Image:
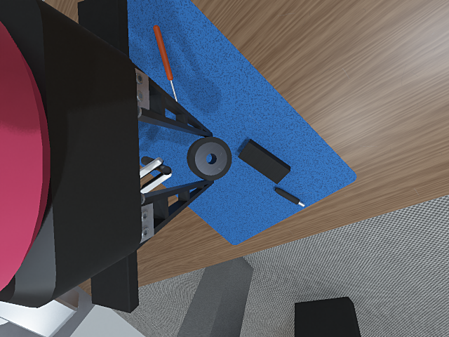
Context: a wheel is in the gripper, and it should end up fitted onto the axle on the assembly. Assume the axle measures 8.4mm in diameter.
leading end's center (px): [206, 157]
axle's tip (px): [167, 170]
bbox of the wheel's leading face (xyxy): [186, 137, 226, 177]
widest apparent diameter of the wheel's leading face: 41 px
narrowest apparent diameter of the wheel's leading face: 39 px
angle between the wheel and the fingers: 37°
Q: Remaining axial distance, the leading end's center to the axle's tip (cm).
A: Unclear from this far: about 0.00 to 0.90 cm. A closer look would settle it.
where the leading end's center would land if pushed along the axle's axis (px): [205, 157]
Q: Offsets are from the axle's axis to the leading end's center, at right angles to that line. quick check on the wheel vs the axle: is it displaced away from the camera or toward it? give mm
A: away from the camera, 33.6 mm
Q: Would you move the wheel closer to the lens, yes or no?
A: Yes
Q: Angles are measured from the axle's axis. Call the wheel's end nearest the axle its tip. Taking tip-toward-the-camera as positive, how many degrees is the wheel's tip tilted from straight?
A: -10 degrees
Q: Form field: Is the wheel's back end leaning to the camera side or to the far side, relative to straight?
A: The back end leans 10° to the camera side.
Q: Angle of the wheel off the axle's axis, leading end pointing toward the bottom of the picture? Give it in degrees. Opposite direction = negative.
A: -3
